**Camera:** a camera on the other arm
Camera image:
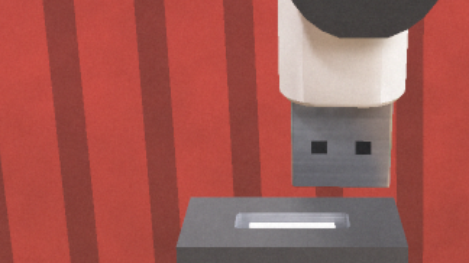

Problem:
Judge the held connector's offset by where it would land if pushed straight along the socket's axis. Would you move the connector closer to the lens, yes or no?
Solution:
Yes
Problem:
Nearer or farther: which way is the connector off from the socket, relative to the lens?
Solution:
Farther
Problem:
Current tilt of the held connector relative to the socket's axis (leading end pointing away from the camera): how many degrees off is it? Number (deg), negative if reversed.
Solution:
13
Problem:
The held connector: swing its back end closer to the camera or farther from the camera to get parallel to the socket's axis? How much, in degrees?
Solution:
Farther, 13°
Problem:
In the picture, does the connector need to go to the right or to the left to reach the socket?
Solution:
It needs to go to the left.
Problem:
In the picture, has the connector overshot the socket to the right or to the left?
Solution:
It has overshot to the right.
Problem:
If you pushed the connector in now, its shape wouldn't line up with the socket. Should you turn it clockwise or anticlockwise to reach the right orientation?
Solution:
Turn it anticlockwise.
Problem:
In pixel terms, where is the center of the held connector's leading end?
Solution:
(340, 179)
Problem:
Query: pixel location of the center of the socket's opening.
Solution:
(292, 220)
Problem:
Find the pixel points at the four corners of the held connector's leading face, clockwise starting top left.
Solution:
(293, 169), (388, 171), (389, 189), (291, 187)
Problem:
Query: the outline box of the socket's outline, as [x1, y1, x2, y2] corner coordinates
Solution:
[234, 213, 350, 228]
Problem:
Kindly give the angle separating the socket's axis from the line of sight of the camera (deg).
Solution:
71°
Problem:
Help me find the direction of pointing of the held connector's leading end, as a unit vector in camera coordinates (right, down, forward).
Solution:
[0.01, 0.86, 0.52]
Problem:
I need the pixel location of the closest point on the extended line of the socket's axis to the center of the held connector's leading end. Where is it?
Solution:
(292, 215)
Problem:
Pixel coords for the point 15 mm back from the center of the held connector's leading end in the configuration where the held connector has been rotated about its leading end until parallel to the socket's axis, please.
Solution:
(342, 60)
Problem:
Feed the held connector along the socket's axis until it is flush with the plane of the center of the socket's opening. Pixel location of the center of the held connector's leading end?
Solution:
(340, 184)
